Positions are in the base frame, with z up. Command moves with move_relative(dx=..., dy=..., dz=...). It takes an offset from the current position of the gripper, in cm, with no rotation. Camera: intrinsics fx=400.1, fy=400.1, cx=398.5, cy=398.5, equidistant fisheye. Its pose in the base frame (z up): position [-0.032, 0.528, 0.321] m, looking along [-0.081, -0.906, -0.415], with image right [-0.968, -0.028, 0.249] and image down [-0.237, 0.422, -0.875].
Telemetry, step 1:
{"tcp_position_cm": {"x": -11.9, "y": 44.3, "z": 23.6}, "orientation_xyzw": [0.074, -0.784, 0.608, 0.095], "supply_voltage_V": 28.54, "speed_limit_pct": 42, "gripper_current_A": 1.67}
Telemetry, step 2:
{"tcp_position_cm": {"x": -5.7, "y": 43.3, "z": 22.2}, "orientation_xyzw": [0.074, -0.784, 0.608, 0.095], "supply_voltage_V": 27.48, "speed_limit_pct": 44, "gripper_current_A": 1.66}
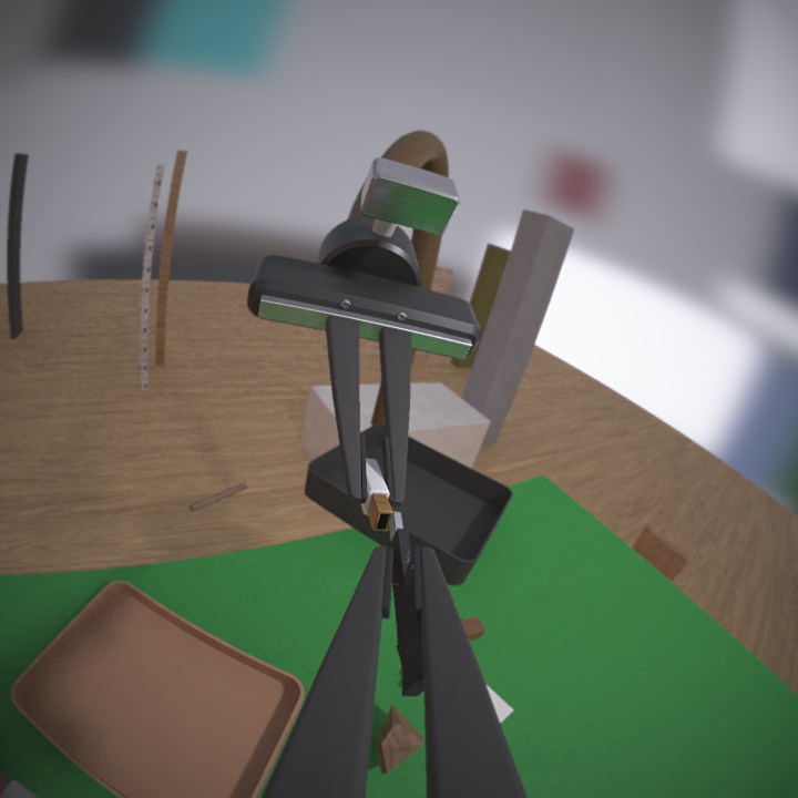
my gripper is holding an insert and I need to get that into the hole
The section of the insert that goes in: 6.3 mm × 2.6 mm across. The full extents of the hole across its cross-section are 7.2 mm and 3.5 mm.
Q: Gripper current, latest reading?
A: 1.66 A

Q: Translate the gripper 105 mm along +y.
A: move_relative(dx=0.0, dy=10.5, dz=0.0)
